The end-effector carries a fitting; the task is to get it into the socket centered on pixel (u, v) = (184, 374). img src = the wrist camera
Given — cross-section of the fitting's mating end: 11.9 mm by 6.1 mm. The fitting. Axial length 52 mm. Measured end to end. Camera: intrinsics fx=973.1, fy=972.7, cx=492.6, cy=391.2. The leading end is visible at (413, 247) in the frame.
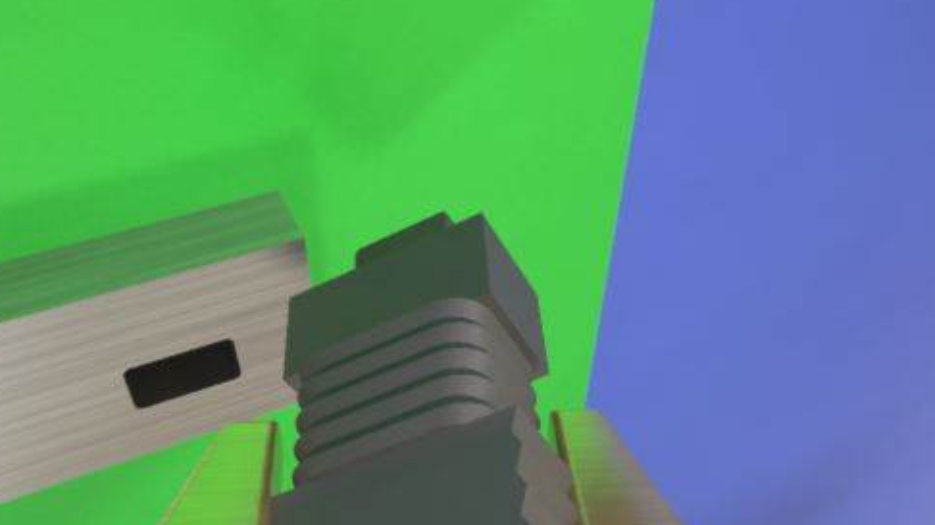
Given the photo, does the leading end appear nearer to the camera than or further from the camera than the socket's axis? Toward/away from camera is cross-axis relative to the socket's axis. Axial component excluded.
Nearer

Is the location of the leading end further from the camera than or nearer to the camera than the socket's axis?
Nearer

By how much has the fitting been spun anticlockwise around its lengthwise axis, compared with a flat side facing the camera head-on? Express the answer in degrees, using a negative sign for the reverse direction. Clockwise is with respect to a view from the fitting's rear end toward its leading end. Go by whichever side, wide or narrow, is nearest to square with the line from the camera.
29

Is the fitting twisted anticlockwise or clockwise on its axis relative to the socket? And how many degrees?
Anticlockwise, 29 degrees

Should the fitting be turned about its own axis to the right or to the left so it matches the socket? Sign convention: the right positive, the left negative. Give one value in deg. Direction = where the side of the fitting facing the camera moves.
29

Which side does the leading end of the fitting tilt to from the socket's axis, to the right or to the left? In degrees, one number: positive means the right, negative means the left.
21

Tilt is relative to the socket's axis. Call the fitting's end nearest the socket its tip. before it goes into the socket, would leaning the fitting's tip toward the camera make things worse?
no

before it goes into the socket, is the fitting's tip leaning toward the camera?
no

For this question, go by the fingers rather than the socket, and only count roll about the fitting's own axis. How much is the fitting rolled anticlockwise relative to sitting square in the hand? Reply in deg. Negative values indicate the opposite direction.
29

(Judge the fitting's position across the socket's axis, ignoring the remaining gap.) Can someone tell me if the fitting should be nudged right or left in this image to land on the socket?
It should be nudged left.

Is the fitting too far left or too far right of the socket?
right
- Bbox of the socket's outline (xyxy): [121, 336, 242, 410]
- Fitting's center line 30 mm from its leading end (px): (421, 459)
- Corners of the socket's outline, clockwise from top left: (121, 371), (232, 336), (242, 376), (136, 410)
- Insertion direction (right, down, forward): [-0.45, -0.69, 0.57]
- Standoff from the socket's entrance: 4.4 mm
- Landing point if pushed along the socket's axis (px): (397, 224)
